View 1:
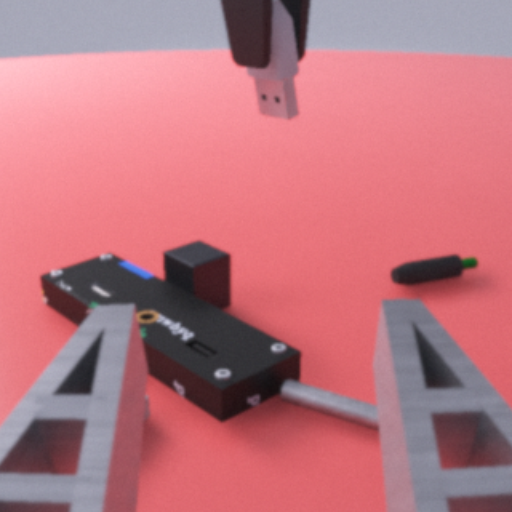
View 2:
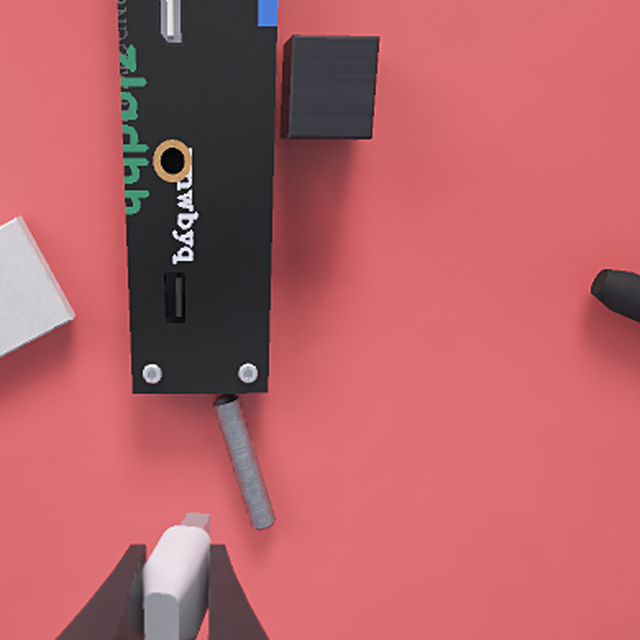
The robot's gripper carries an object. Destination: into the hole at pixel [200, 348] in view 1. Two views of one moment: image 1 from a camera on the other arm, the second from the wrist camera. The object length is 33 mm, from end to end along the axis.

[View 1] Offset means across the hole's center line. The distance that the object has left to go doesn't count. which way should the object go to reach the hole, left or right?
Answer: left
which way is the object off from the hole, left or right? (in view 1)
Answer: right
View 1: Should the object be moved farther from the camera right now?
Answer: Yes
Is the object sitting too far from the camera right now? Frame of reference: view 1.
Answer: No
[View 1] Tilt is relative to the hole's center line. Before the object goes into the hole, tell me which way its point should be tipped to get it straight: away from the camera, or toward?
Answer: Toward
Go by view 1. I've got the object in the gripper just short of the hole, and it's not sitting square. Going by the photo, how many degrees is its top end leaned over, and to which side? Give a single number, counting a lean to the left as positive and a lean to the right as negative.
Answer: 9°
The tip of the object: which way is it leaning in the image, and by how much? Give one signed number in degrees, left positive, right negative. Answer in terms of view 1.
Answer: -9°
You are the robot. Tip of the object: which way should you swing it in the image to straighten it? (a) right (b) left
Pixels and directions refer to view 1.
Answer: b
